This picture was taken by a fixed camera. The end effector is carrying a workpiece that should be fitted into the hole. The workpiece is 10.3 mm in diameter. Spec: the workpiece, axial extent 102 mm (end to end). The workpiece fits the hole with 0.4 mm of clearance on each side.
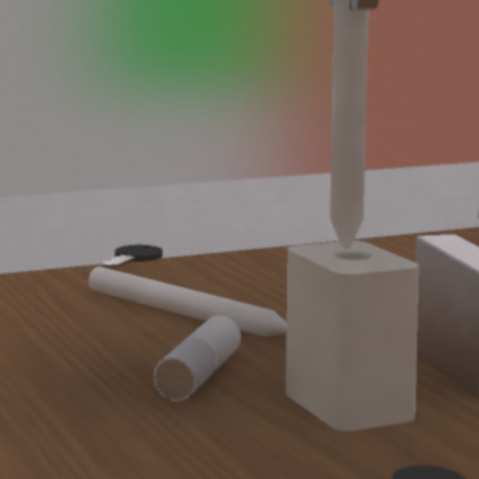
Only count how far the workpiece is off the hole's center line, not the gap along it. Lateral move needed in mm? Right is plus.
2.0 mm
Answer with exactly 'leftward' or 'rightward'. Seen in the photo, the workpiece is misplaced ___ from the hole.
leftward
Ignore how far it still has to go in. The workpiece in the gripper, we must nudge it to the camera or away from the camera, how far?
Away from the camera, 5.6 mm.
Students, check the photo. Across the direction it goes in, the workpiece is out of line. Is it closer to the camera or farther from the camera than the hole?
Closer
